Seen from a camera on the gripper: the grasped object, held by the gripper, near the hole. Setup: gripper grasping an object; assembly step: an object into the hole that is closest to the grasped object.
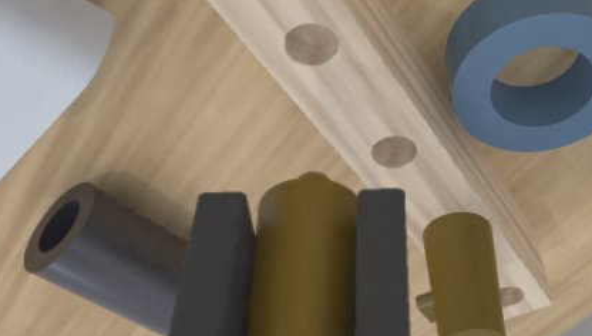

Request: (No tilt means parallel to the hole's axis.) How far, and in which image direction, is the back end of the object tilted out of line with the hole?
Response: 2° to the left
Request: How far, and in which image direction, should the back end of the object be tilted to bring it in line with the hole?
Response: 2° to the right
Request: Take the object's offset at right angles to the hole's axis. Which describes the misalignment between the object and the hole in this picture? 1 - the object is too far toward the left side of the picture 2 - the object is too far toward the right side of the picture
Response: 2
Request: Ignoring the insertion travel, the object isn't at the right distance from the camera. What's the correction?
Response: Bring it closer to the camera.
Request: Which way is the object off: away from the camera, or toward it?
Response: away
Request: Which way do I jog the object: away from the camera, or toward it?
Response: toward
